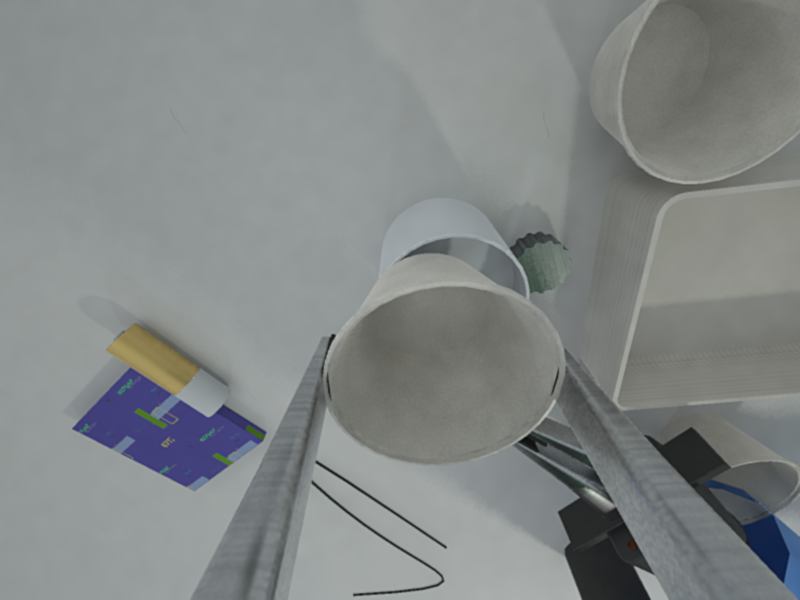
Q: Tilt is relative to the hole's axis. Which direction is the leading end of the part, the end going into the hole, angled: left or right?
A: left
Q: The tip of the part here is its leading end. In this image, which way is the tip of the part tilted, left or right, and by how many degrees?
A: Left, 1.7 degrees
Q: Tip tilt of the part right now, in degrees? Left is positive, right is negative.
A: +1.7°
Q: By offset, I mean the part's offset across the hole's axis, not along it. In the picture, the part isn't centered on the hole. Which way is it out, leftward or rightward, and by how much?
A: Leftward, 10 mm
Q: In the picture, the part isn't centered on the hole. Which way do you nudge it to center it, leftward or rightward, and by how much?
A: Rightward, 10 mm
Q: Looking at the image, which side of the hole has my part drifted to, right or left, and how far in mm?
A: Left, 10 mm
